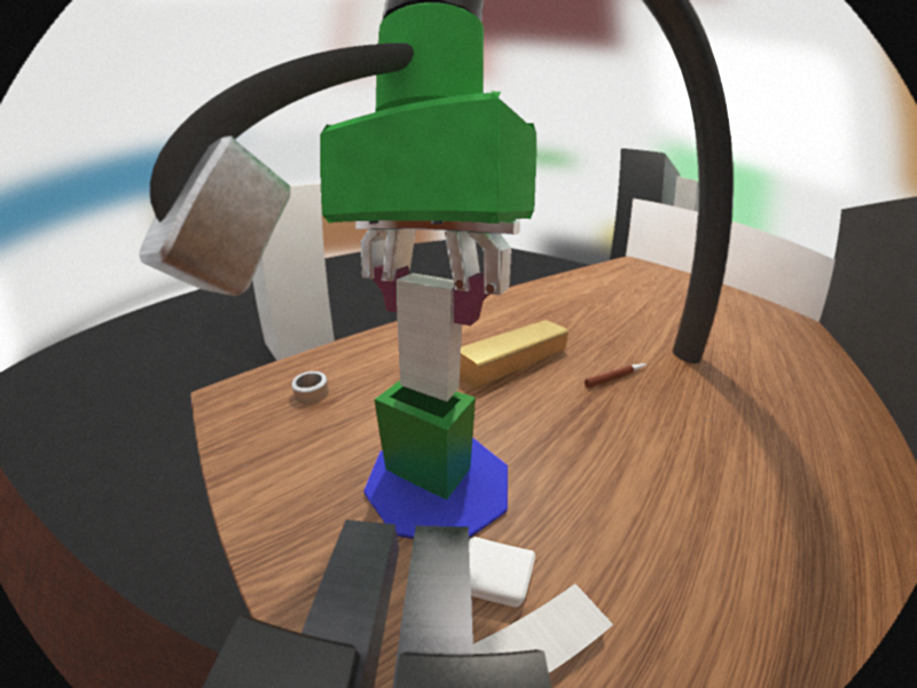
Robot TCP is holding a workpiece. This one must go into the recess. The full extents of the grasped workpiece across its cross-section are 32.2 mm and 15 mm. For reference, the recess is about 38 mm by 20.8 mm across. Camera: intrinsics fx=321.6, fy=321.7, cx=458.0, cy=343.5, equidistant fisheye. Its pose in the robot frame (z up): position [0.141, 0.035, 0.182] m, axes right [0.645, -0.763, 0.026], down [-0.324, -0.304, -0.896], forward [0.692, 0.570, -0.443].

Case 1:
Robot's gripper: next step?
Turn the workpiece 3° clockwise, as seen from its tail end. Shift the workpiece 3.0 mm left and 5.9 mm towards the camera. Then push it straight in.
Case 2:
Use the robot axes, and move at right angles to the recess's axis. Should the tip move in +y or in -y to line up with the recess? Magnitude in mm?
-y, 2.2 mm
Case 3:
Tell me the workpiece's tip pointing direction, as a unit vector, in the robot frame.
[0.00, 0.03, -1.00]
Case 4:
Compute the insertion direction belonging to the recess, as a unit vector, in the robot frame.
[0.00, 0.00, -1.00]
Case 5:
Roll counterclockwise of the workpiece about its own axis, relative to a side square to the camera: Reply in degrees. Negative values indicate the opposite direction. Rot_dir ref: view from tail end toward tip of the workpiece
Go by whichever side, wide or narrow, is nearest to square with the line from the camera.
-31
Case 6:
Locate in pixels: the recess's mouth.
(424, 398)
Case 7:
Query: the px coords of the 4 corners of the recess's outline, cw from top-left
(389, 396), (409, 381), (461, 399), (443, 418)
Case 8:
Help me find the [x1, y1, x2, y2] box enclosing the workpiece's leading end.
[400, 374, 458, 401]
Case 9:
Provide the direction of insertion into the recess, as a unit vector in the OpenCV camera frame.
[-0.03, 0.90, 0.44]
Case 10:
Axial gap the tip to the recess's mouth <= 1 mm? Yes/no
No
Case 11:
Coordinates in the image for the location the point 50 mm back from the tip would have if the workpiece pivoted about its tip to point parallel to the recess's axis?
(427, 308)
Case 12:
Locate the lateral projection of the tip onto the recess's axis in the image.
(424, 392)
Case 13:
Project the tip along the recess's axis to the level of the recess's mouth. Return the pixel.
(429, 392)
